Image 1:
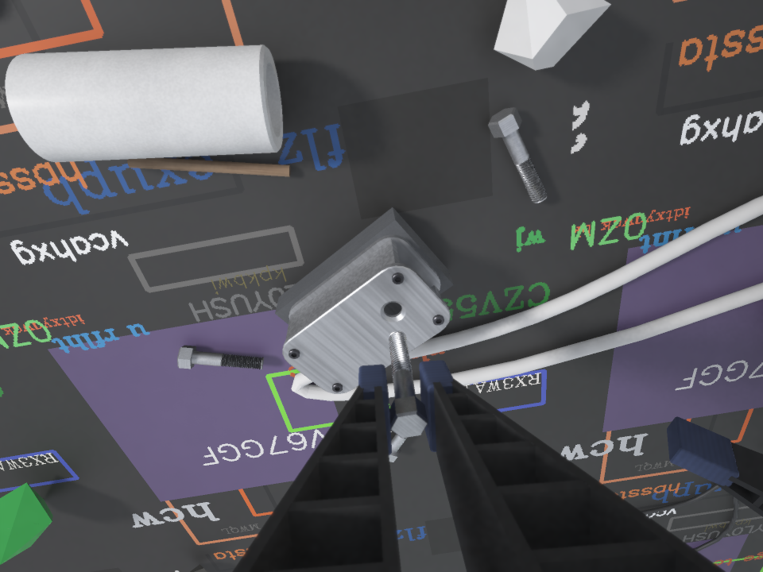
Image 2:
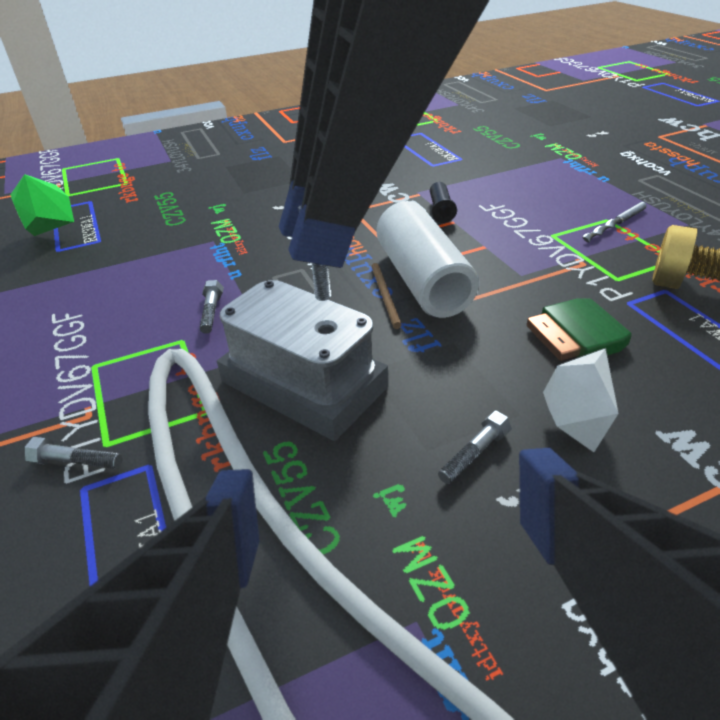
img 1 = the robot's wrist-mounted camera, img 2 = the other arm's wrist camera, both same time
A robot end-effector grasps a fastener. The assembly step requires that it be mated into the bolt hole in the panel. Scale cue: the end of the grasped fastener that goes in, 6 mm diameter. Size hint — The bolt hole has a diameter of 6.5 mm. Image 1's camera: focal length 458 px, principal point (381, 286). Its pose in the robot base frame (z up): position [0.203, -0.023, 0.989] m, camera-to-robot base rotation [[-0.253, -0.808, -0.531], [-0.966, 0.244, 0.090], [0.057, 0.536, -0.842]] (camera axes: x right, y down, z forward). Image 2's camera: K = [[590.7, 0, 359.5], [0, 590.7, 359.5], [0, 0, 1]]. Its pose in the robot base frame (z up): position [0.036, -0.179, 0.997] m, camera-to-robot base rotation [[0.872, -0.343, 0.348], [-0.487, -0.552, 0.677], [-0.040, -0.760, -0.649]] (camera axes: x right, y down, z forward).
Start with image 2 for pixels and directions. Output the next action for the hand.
It's lined up and straight, so slide it straight in.
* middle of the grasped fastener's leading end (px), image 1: (397, 337)
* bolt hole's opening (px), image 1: (393, 311)
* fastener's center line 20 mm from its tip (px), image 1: (403, 381)
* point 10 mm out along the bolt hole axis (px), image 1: (395, 329)
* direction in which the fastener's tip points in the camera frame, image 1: [-0.05, -0.54, 0.84]
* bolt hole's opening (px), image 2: (325, 327)
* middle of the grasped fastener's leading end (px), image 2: (322, 297)
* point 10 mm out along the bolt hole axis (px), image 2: (323, 306)
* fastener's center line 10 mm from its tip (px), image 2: (320, 274)
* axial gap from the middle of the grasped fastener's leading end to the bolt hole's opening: 14.3 mm
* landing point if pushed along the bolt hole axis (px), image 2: (325, 327)
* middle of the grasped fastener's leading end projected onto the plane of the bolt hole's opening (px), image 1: (393, 311)
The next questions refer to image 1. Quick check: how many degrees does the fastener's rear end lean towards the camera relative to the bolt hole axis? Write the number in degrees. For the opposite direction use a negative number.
0.0
